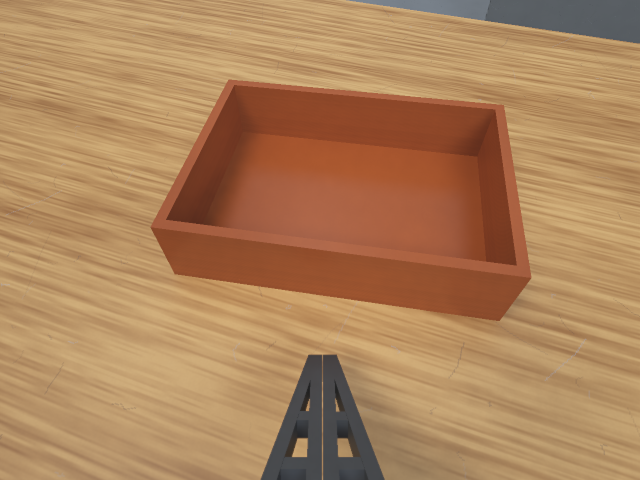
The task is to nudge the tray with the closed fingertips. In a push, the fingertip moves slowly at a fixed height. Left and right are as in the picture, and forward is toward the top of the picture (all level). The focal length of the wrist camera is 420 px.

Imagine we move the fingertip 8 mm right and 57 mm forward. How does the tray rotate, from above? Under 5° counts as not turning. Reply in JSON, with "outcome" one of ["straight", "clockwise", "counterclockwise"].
{"outcome": "straight"}
